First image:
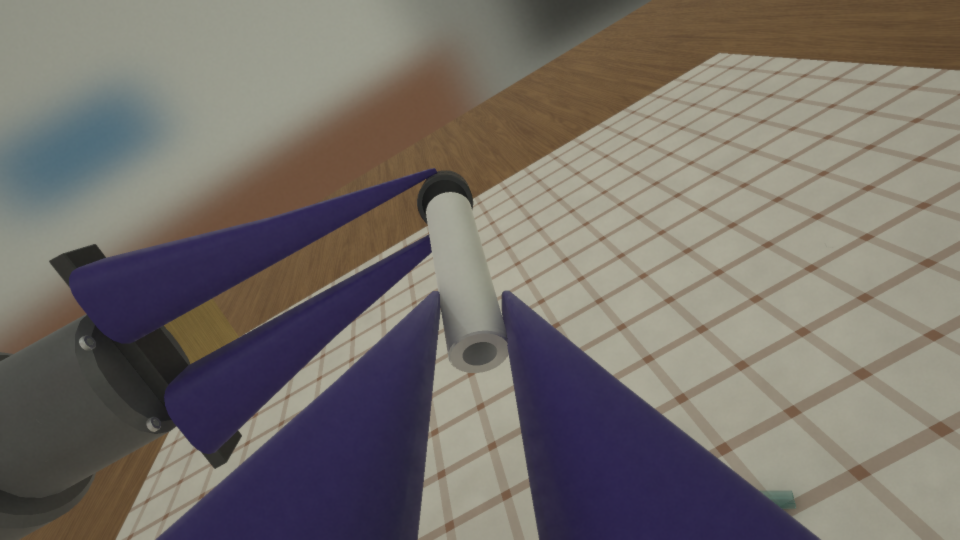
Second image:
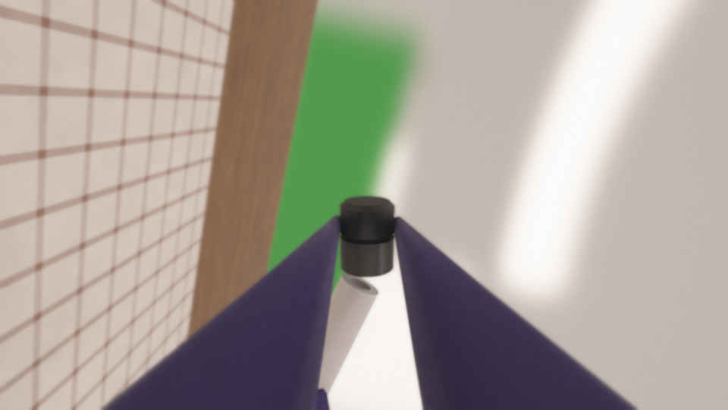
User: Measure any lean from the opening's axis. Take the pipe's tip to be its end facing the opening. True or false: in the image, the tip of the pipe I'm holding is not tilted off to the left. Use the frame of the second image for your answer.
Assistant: True
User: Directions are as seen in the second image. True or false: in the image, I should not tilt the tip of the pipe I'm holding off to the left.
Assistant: False
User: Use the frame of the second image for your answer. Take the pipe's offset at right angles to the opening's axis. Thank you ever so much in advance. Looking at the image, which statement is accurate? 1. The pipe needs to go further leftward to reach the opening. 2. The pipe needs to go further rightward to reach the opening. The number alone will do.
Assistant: 2
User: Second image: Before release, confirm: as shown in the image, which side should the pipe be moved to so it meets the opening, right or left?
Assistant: Right
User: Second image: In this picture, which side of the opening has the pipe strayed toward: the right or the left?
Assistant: It has strayed toward the left.
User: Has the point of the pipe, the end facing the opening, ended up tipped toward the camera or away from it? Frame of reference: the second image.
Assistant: Away from it
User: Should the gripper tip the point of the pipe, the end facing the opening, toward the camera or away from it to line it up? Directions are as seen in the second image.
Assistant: Toward the camera
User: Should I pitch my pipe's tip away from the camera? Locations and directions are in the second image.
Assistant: No.
